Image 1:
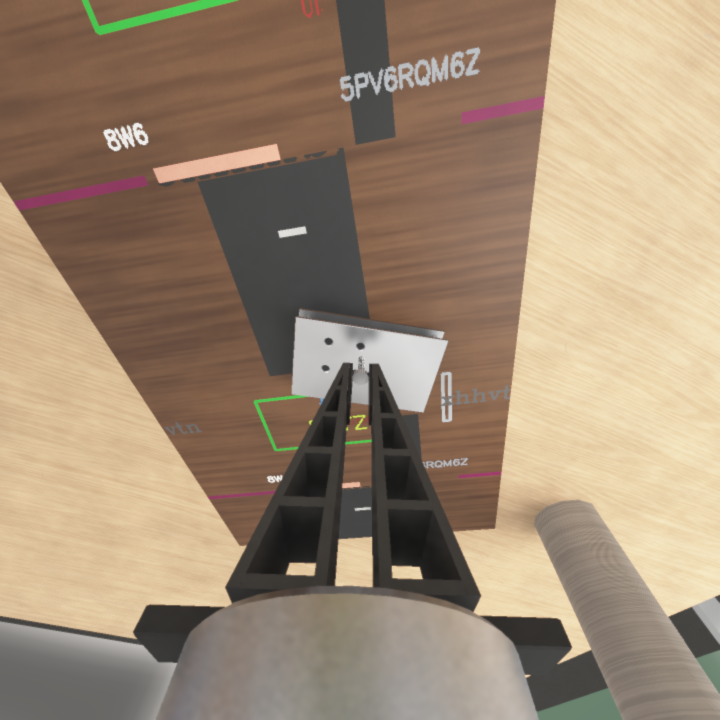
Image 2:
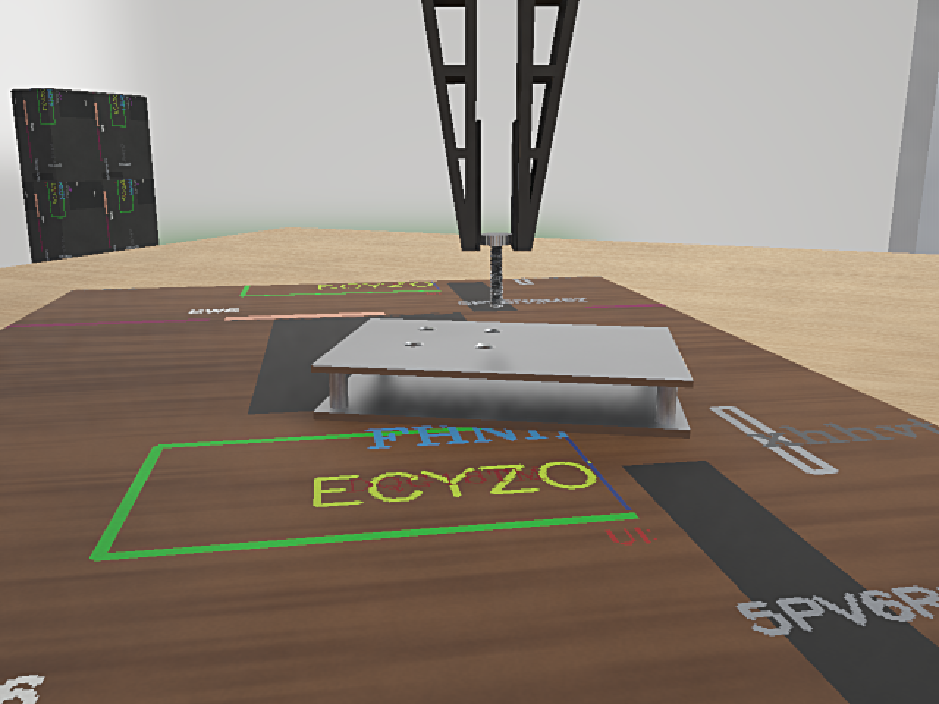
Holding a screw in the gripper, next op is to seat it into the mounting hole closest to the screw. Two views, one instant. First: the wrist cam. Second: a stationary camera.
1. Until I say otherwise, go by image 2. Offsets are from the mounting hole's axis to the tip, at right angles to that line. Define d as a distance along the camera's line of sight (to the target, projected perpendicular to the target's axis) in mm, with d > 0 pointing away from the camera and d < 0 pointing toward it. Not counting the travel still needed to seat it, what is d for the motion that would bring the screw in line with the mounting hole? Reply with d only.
4
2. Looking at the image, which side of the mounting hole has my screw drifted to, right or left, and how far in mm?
Right, 1 mm
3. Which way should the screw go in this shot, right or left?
It should go left.
